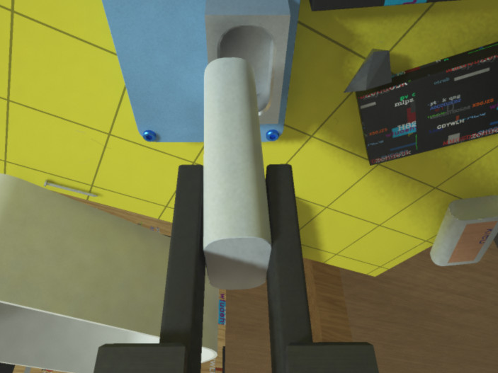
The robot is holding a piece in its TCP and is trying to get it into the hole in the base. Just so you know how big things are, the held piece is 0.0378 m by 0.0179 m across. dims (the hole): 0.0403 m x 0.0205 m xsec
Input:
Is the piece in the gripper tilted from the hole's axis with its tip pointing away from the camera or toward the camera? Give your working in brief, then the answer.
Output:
Tip at [229, 99]
50 mm back along its center line: [235, 211]
If it were straight, that would be at [229, 204]
The difference has a component of 7.6 px away from the camera
At about 1.91 px/mm, that's 7.6 / 1.91 = 4.0 mm
Its back end leans asin(4.0 / 50) = 5° that way, so its tip points toward the camera
Answer: Toward
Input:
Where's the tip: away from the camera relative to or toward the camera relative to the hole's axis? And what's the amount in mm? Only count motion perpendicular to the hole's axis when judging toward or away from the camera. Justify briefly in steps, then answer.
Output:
Tip at [229, 99], hole at [246, 76]
Gap along the axis ≈ 14.1 mm
Pushed straight in, it lands at [230, 77]
Its miss has a component of 0.3 px away from the camera
Scale that way ≈ 2.15 px/mm
Offset = 0.3 / 2.15 = 0.1 mm
Answer: 0.1 mm away
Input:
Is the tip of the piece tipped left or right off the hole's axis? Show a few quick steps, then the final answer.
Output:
Tip at [229, 99]
50 mm back along its center line: [235, 211]
If it were straight, that would be at [229, 204]
The difference has a component of 5.6 px right
At about 3.24 px/mm, that's 5.6 / 3.24 = 1.7 mm
Its back end leans asin(1.7 / 50) = 2° that way, so its tip points left
Answer: Left
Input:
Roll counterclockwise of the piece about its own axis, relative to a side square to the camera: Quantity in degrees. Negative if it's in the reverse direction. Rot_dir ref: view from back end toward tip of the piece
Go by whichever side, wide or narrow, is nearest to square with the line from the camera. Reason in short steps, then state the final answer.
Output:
Across its tip, its midline runs from [206, 100] to [253, 99]
Square to the camera, that would run from [206, 100] to [253, 98]
So it's rolled about 1° clockwise
Answer: -1
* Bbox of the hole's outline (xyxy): [219, 28, 273, 115]
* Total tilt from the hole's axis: 5 degrees
